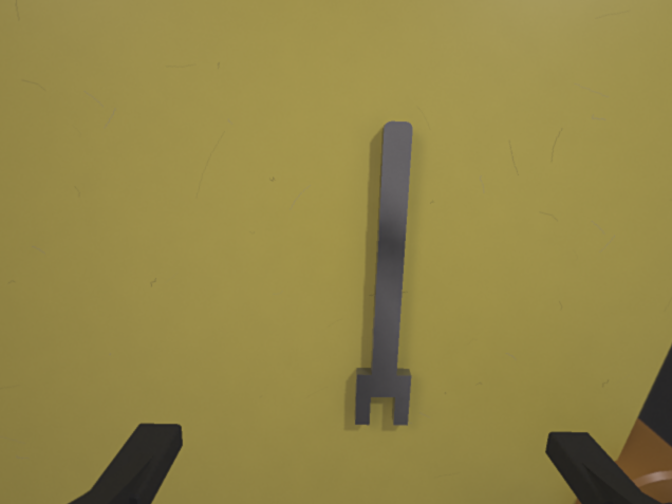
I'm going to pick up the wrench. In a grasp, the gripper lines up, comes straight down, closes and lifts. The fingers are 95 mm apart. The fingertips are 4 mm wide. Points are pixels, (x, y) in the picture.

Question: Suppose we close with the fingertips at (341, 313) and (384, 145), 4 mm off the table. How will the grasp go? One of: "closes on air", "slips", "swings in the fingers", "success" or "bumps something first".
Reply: bumps something first
